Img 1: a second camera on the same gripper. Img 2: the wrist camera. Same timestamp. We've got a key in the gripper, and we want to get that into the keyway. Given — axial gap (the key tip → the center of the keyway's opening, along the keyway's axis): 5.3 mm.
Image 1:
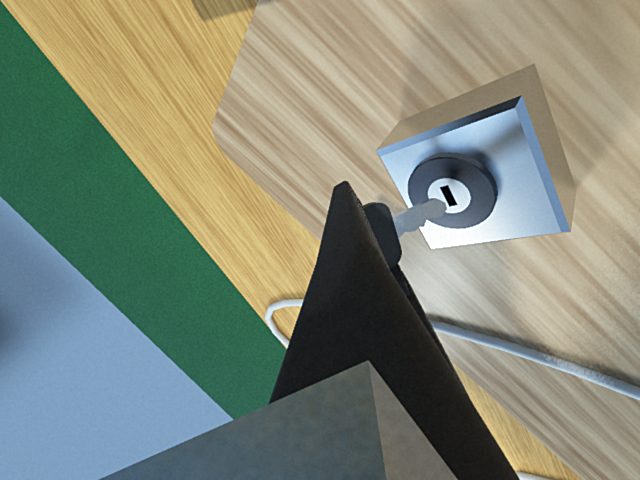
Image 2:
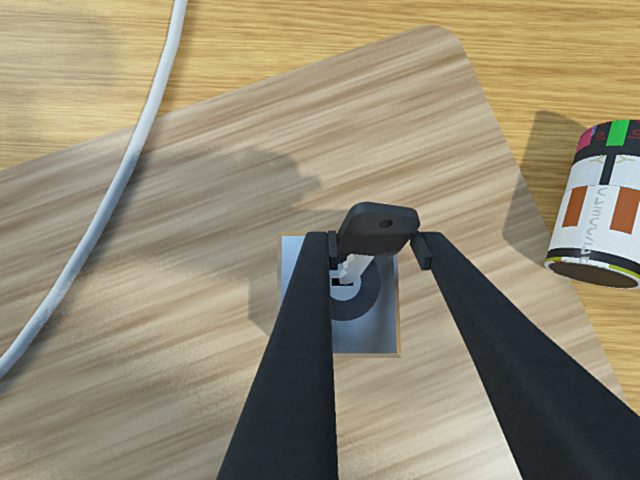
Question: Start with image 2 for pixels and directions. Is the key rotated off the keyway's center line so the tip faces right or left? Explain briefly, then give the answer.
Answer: Tip at (342, 281)
30 mm back along its center line: (375, 232)
If it were straight, that would be at (349, 277)
The difference has a component of 29.0 px right
At about 3.5 px/mm, that's 29.0 / 3.5 = 8.3 mm
Its tail end leans asin(8.3 / 30) = 16° that way, so its tip points left
Answer: left
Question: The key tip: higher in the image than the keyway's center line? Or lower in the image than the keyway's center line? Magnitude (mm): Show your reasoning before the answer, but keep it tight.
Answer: Tip at (342, 281), keyway at (342, 281)
Gap along the axis ≈ 5.3 mm
Pushed straight in, it lands at (342, 281)
Its miss has a component of 0.4 px toward the top of the picture
Scale that way ≈ 2.7 px/mm
Offset = 0.4 / 2.7 = 0.1 mm
Answer: 0.1 mm higher
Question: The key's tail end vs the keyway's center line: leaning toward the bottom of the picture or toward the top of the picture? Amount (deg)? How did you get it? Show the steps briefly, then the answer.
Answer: Tip at (342, 281)
30 mm back along its center line: (375, 232)
If it were straight, that would be at (349, 277)
The difference has a component of 46.8 px toward the top of the picture
At about 3.48 px/mm, that's 46.8 / 3.48 = 13.4 mm
Its tail end leans asin(13.4 / 30) = 27° that way, so its tip points toward the bottom of the picture
Answer: 27° up
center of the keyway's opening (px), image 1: (448, 196)
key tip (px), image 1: (443, 205)
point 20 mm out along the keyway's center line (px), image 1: (429, 234)
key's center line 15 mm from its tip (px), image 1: (406, 223)
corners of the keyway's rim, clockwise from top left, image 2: (331, 277), (353, 277), (353, 286), (331, 286)
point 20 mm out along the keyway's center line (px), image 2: (345, 280)
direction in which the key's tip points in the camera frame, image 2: [-0.27, 0.56, 0.78]
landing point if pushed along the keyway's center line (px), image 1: (448, 196)
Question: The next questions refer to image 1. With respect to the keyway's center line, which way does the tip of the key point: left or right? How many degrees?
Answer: 31° right
